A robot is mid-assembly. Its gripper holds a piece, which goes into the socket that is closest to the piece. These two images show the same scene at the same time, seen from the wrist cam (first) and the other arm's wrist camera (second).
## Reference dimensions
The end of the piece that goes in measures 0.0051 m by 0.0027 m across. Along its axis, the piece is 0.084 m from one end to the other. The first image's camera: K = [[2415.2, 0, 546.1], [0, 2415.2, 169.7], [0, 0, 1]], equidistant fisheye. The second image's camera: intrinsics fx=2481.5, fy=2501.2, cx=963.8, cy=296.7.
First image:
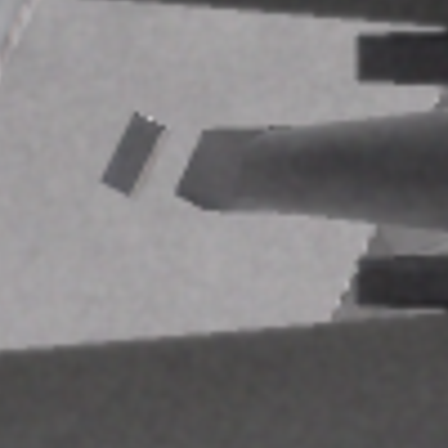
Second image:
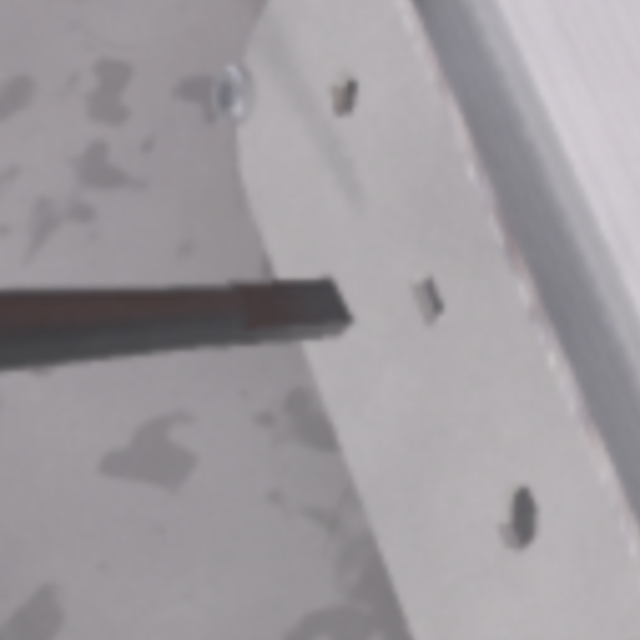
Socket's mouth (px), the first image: (136, 155)
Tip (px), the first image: (203, 170)
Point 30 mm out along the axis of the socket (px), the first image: (304, 223)
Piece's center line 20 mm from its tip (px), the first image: (324, 170)
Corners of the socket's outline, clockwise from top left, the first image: (134, 110), (172, 130), (137, 200), (99, 181)
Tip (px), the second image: (337, 307)
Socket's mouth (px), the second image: (426, 295)
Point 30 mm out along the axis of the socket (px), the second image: (146, 288)
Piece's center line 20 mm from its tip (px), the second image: (161, 319)
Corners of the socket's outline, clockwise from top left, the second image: (425, 261), (444, 309), (428, 330), (408, 282)
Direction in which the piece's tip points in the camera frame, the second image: [0.58, -0.05, 0.81]
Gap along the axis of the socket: 10.0 mm
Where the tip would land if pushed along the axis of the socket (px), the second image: (424, 309)
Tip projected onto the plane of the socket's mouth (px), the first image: (152, 150)
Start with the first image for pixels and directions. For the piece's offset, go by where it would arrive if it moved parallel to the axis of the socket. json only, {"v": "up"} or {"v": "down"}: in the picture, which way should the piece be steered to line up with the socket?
{"v": "down"}
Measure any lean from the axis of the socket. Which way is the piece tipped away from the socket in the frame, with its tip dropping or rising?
dropping
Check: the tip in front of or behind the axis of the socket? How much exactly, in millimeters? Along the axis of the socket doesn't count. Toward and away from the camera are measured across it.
1.1 mm behind
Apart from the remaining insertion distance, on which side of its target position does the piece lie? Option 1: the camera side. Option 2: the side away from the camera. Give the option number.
2
